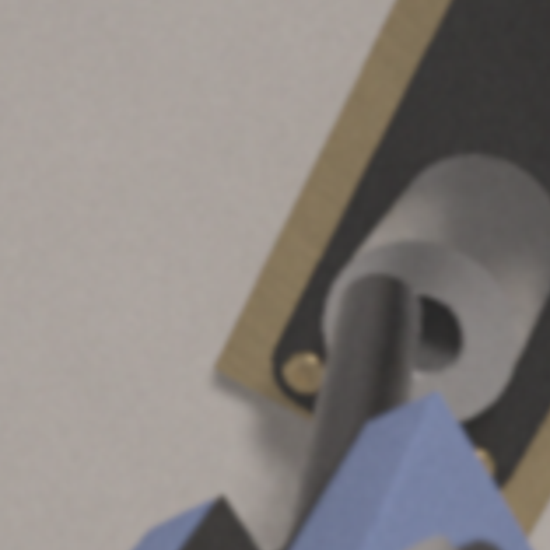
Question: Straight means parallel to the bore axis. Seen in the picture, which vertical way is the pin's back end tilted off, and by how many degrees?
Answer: Down, 4°
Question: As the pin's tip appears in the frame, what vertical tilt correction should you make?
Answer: Tip tilted down
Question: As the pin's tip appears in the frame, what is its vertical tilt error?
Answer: Tip tilted up
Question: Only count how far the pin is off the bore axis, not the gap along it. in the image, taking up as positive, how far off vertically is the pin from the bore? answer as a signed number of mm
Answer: +5.7 mm
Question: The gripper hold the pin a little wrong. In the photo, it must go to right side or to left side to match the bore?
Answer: Right side
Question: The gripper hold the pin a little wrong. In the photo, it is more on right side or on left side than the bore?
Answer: Left side
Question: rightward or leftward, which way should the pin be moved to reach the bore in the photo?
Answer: rightward
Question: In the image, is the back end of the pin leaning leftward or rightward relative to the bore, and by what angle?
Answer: Rightward, 8°
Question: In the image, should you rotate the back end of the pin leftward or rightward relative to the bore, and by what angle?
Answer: Leftward, 8°
